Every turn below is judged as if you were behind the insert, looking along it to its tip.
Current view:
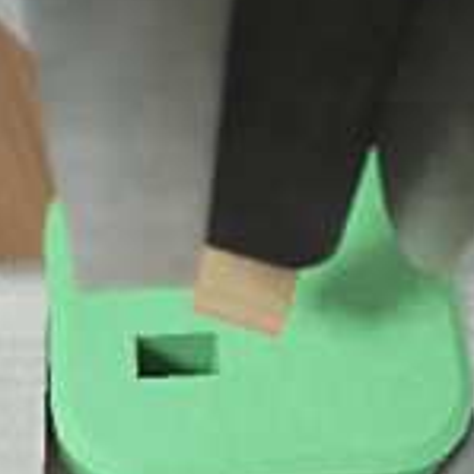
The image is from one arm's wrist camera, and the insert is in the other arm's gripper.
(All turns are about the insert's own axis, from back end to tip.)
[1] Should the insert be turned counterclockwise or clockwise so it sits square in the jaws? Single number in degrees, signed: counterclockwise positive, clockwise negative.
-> 22
